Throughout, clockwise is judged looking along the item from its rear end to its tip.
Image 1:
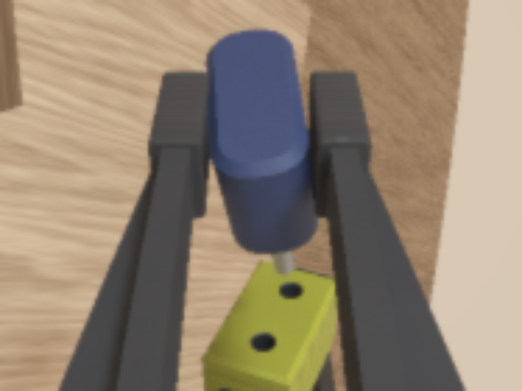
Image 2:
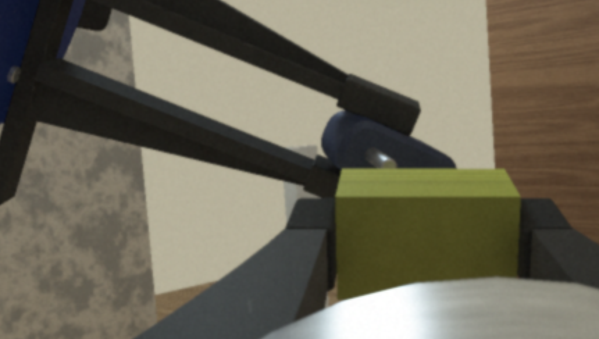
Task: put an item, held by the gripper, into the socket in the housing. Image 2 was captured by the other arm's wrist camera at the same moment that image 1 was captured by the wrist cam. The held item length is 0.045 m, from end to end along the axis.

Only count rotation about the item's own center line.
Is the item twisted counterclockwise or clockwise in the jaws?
Counterclockwise

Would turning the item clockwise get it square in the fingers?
Yes

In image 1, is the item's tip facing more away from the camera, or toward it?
Away
